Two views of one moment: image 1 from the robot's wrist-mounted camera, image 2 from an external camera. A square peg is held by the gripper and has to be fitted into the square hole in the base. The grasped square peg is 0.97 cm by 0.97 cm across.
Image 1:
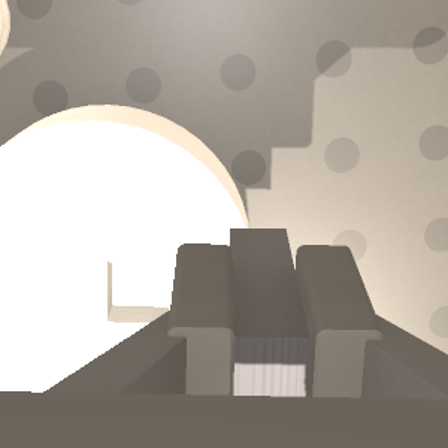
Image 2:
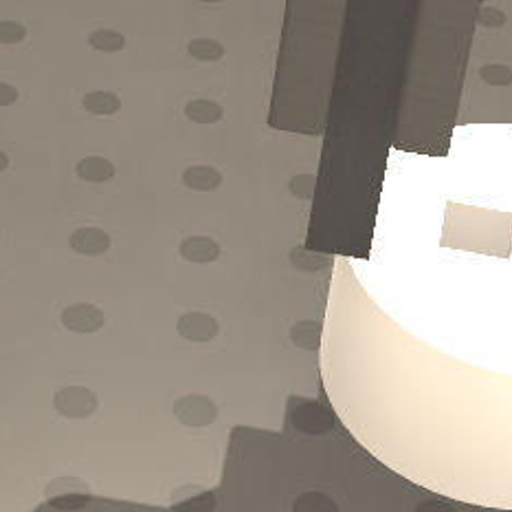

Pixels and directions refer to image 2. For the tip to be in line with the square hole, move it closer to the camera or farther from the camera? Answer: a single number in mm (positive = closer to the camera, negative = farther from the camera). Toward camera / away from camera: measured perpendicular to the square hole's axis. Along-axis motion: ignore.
-8

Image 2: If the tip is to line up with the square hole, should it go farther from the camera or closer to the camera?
Farther

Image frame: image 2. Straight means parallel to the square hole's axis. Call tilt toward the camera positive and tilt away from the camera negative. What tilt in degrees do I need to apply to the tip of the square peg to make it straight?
-4°

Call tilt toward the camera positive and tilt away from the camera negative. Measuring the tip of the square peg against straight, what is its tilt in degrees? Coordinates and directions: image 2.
+4°

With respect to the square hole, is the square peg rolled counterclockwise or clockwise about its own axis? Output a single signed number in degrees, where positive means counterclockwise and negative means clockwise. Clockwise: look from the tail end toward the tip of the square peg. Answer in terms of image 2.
+1

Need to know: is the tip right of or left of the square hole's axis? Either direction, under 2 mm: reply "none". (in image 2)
Left

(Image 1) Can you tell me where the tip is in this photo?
(256, 255)

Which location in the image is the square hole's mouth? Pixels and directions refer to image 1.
(138, 293)

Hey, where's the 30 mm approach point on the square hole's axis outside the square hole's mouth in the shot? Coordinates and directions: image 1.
(126, 346)

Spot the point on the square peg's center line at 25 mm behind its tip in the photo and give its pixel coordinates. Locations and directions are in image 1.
(262, 304)

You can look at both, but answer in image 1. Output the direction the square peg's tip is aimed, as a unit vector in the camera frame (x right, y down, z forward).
[0.05, -0.39, 0.92]

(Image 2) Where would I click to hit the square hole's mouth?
(477, 229)

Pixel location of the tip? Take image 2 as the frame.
(339, 234)

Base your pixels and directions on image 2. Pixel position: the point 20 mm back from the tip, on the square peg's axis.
(359, 125)

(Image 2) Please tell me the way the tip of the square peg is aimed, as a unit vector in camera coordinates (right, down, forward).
[-0.15, 0.84, 0.52]

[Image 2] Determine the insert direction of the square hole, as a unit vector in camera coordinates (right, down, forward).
[-0.14, 0.80, 0.58]

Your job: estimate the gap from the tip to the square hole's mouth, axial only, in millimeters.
1

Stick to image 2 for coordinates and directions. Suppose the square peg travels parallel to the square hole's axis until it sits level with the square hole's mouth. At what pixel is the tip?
(339, 237)

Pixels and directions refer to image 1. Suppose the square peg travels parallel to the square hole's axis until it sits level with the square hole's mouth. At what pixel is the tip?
(256, 254)
